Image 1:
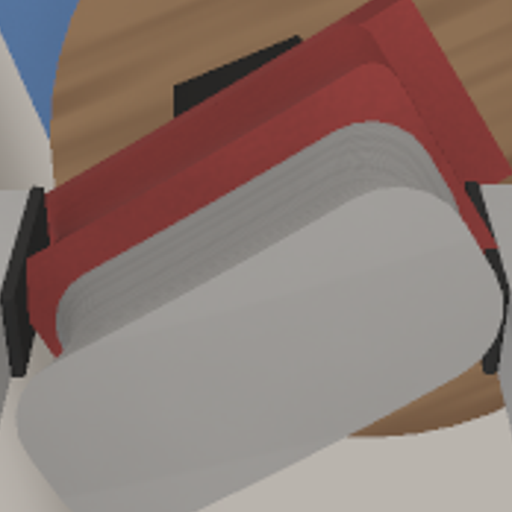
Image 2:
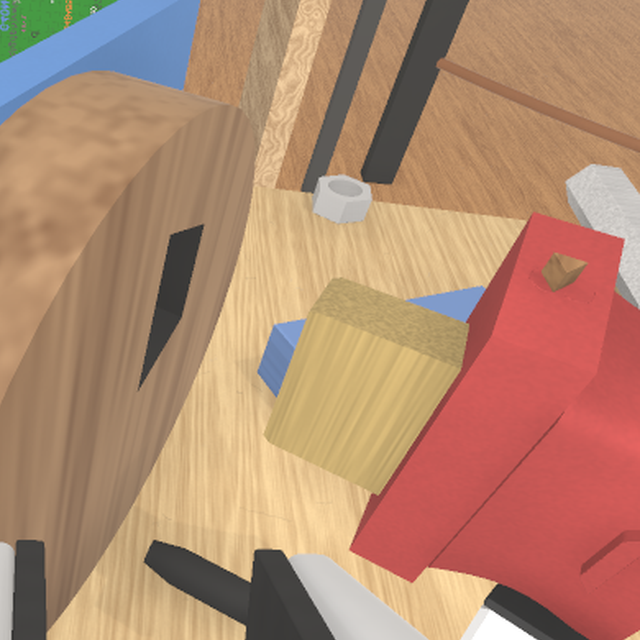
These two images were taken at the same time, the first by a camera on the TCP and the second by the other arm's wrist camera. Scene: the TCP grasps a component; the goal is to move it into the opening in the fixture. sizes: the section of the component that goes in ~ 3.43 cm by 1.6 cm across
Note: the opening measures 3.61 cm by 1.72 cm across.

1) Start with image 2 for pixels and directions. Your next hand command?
Roll the component 9° clockwise, as seen from its rear end. Then push it straight in.
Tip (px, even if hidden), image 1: (255, 144)
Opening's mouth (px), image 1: (255, 107)
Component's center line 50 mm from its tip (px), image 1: (255, 265)
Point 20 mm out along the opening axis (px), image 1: (255, 138)
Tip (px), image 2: (300, 348)
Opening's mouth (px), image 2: (173, 295)
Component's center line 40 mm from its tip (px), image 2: (576, 463)
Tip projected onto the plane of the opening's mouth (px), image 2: (173, 296)
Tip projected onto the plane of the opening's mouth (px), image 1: (255, 107)
